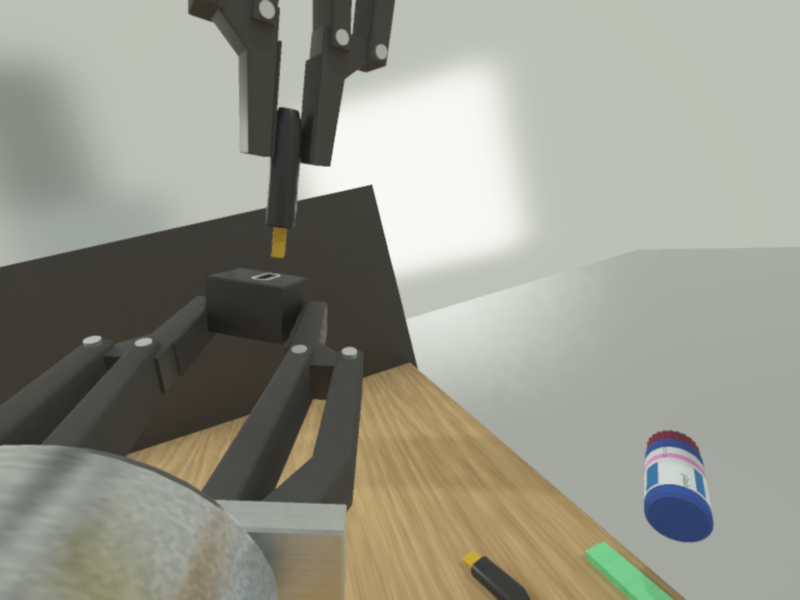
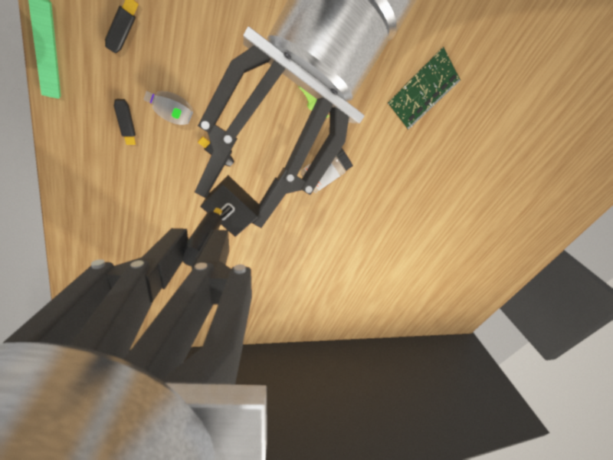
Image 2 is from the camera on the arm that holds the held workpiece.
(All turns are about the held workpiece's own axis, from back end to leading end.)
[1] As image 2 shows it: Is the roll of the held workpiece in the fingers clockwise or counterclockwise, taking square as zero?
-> clockwise
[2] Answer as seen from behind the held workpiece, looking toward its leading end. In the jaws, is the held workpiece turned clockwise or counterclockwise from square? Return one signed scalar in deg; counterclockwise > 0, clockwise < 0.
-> -22
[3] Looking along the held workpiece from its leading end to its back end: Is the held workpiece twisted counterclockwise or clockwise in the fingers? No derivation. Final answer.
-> counterclockwise
